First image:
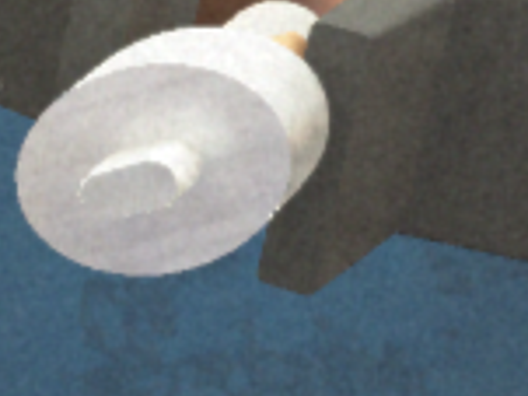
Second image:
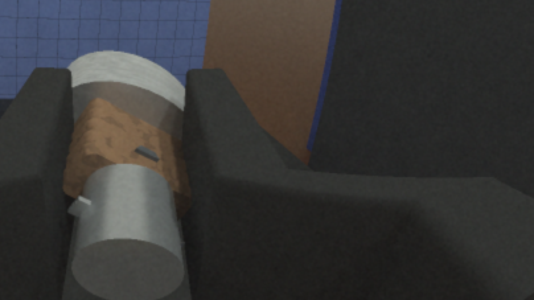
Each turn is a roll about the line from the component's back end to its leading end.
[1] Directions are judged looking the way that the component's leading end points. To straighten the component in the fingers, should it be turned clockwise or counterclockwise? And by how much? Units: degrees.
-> Counterclockwise, 32°
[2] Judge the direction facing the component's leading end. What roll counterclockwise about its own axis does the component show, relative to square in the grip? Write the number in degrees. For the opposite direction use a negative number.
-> 32
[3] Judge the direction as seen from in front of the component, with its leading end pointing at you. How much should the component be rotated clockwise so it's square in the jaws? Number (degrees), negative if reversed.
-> 32
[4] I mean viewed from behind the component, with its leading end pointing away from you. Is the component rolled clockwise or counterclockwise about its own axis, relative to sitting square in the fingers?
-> Clockwise
